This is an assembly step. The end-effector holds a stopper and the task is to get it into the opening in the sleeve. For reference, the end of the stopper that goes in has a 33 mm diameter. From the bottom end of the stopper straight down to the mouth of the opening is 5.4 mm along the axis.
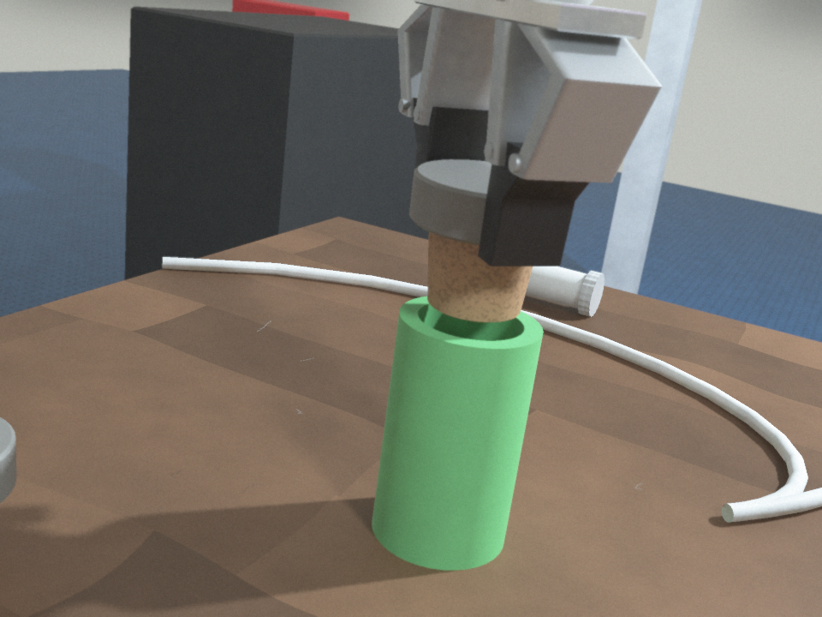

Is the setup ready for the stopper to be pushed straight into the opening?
Yes. It's lined up and straight, so slide it straight in.
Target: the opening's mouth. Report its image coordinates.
x=471, y=320
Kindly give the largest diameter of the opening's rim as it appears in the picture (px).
108 px
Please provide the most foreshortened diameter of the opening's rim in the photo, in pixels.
36 px
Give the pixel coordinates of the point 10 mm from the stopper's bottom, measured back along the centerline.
x=478, y=273
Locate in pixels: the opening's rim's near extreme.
x=468, y=338
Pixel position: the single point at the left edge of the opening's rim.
x=418, y=311
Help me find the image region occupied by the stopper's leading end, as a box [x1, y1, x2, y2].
[427, 287, 520, 322]
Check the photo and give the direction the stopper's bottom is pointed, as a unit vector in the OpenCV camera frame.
[-0.11, 0.93, 0.36]
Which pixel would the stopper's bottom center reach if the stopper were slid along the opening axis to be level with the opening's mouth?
x=471, y=320
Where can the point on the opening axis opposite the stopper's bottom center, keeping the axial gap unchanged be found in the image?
x=473, y=303
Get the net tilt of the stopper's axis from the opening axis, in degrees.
2 degrees
